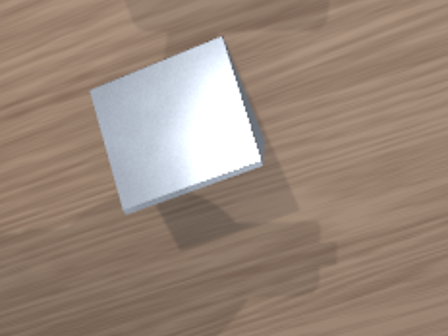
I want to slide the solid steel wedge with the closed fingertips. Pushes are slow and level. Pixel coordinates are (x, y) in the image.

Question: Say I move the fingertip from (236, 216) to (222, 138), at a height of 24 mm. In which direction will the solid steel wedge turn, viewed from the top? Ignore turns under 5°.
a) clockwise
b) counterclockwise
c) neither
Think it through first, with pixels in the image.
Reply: In the image, it goes mostly up.
The center of mass is at (183, 136). Projected to the push's height, it's at (176, 148).
The push's line passes right of the center of mass.
Pushing up, right of the center of mass, turns it counterclockwise.
Answer: b
